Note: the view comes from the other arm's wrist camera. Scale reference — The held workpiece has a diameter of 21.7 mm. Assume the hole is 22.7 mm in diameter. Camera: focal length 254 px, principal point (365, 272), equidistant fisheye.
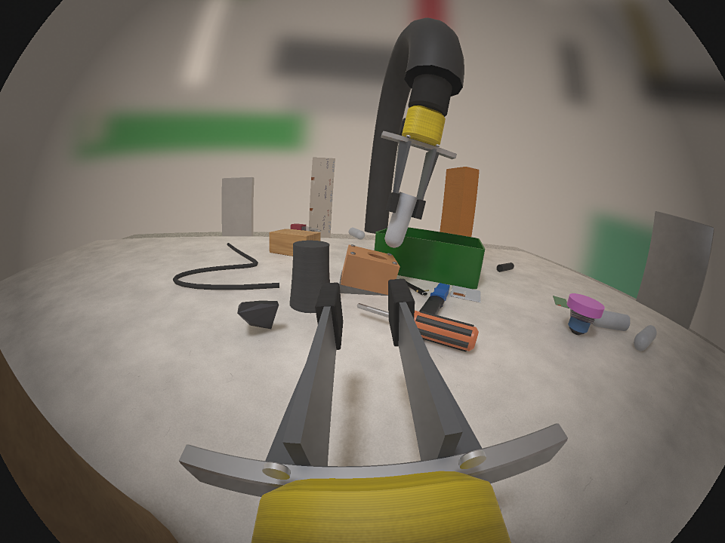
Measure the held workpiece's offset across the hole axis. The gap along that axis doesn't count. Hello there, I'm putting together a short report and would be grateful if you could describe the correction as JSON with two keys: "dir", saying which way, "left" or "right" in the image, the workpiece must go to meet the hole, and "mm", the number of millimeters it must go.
{"dir": "left", "mm": 11.9}

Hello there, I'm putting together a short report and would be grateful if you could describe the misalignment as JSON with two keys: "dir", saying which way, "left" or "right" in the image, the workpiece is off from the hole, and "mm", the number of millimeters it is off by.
{"dir": "right", "mm": 11.9}

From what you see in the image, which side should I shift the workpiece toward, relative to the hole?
The left

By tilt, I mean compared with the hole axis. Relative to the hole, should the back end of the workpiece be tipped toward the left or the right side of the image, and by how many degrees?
Toward the left side, 3 degrees
